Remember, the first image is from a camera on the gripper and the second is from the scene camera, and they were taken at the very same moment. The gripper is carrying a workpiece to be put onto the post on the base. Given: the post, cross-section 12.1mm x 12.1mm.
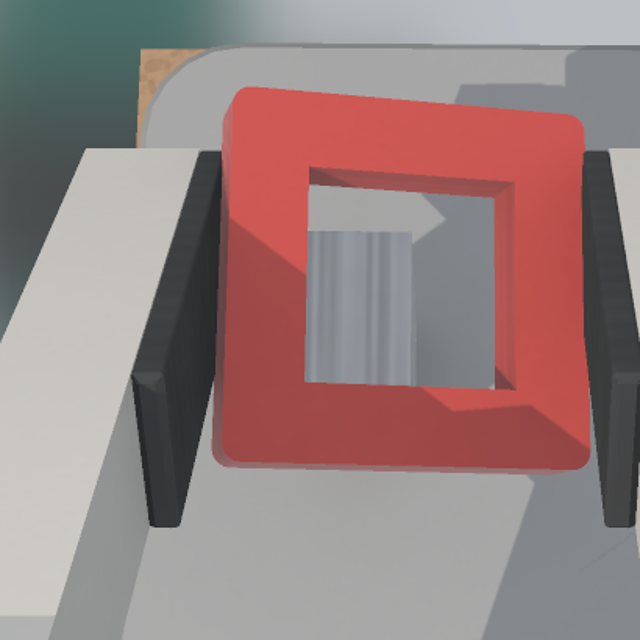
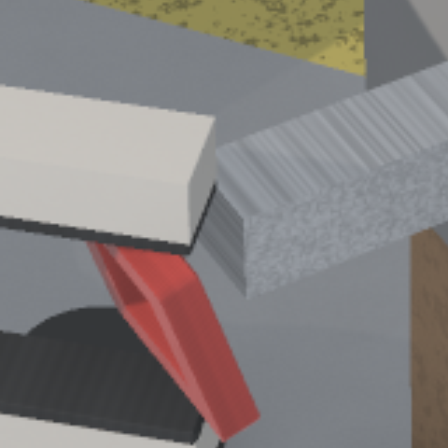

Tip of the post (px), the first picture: [333, 307]
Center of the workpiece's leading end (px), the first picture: [395, 291]
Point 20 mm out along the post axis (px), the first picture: [316, 255]
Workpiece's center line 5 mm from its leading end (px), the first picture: [412, 278]
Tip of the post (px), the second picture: [219, 228]
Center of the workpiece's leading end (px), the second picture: [175, 280]
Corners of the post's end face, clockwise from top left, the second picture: [191, 157], [243, 218], [246, 299], [196, 237]
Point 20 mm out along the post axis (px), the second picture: [59, 290]
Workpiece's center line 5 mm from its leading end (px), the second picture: [137, 304]
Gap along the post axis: 6 mm
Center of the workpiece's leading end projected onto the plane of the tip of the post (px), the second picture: [221, 262]
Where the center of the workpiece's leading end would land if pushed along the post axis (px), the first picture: [397, 305]
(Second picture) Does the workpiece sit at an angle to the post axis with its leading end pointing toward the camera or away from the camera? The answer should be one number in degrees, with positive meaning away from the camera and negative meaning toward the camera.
-11
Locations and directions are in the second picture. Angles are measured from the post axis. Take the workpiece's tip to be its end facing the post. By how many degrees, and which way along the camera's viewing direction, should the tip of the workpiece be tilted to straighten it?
11° away from the camera
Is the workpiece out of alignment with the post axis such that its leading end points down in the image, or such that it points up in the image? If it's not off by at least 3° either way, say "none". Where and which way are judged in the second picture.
Up
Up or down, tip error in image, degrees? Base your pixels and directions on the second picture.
Up 11°
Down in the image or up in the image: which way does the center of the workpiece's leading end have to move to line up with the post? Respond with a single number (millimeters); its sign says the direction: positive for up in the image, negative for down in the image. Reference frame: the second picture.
+4
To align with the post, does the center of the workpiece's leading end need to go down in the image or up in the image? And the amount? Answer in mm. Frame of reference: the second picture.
Up, 4 mm
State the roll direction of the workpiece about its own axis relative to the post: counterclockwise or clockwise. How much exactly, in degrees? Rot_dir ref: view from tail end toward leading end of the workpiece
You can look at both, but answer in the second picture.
0°
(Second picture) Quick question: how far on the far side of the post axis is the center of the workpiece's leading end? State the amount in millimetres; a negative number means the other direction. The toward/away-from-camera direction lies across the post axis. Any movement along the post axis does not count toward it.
+3
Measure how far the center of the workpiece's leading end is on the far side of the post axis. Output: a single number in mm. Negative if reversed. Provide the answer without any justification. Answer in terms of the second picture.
+3
